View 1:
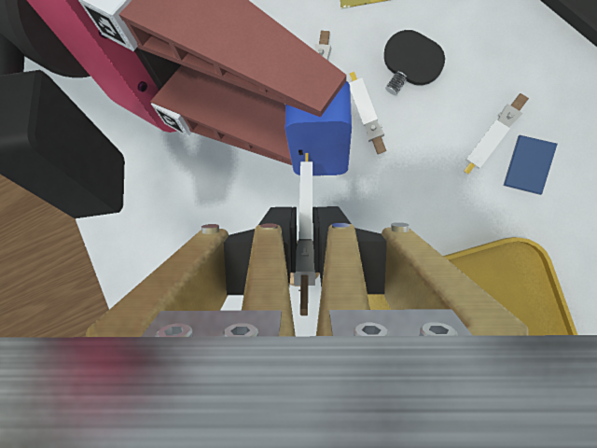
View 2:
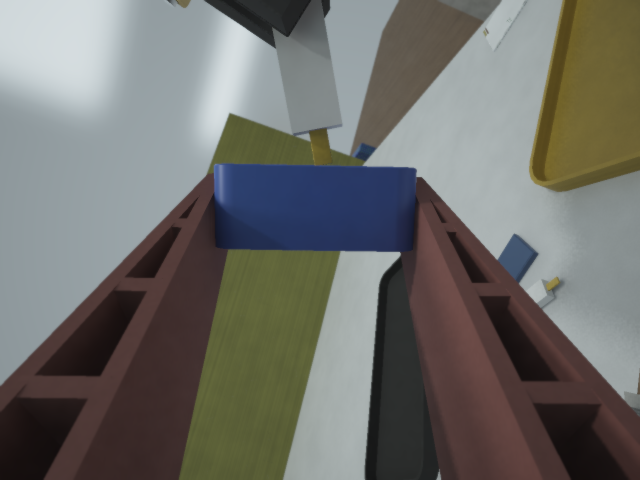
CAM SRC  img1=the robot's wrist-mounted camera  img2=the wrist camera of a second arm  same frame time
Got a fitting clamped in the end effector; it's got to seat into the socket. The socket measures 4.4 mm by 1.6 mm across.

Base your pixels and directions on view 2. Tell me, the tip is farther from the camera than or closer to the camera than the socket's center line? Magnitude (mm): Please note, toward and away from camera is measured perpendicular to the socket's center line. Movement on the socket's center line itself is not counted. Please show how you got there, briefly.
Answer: View 2: tip at (323,164), socket at (314,166)
View 1: tip at (306,155), socket at (300,152)
Let g be the gap along the axis, d the offset away from view 2's camera, and s the offset to the right in view 2
s ≈ 2.0 mm
In view 2 it looks 0.4 mm out along the axis: 1.0 g - 0.05 d = 0.4
In view 1 it looks 2.4 mm across the axis (right is positive): 1.0 d + 0.07 s = 2.4
Solving: g = 0.5 mm, d = 2.3 mm
Answer: farther, 2.3 mm

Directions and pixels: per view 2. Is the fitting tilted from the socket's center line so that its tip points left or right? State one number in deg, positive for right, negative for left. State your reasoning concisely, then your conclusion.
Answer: Tip at (323,164)
20 mm back along its center line: (306,67)
If it were straight, that would be at (325,66)
The difference has a component of 19.3 px left
At about 4.84 px/mm, that's 19.3 / 4.84 = 4.0 mm
Its tail end leans asin(4.0 / 20) = 12° that way, so its tip points right
Answer: 12
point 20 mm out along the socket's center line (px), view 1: (300,200)
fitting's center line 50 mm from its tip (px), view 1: (304,274)
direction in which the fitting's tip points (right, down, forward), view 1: [0.03, -0.86, 0.50]
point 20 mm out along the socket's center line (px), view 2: (315,65)
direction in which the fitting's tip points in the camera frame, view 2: [0.18, 0.97, 0.13]
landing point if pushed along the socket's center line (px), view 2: (323,167)
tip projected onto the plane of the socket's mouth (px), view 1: (306,154)
